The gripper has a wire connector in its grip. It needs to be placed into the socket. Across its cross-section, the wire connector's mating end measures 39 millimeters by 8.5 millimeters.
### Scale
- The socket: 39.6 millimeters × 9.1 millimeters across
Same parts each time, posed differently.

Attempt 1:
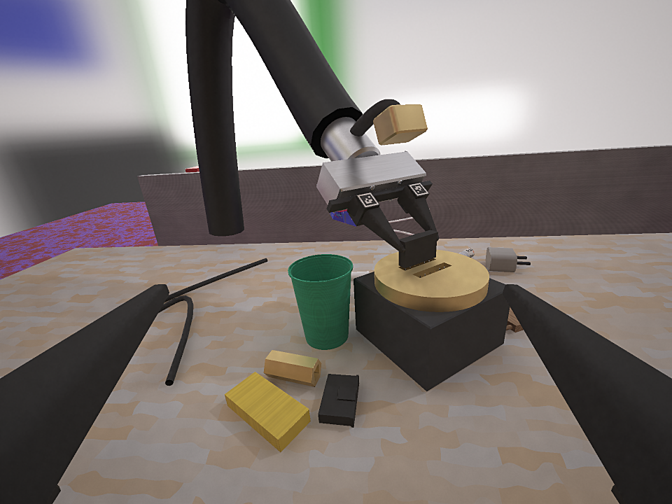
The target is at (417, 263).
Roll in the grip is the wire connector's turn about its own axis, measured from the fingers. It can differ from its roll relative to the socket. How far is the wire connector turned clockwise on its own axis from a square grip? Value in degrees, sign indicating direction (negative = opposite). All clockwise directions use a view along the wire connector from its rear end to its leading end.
0

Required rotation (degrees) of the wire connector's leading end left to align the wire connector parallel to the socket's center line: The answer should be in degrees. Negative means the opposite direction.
0

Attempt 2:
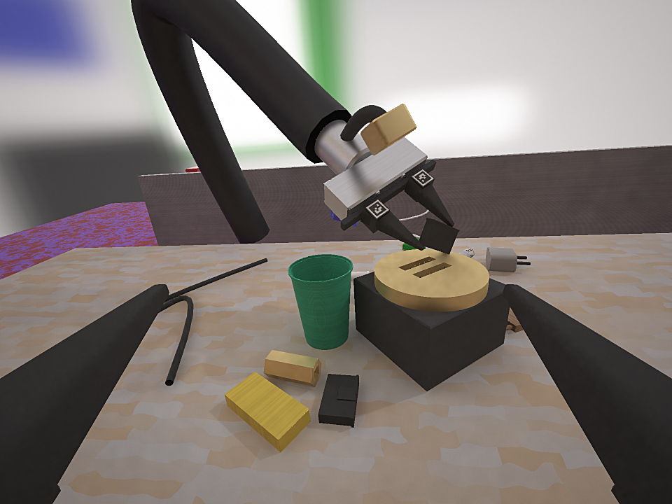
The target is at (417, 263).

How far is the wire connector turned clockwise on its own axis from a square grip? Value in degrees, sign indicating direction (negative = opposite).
0

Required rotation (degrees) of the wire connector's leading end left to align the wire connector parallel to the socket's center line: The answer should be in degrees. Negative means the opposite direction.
-18
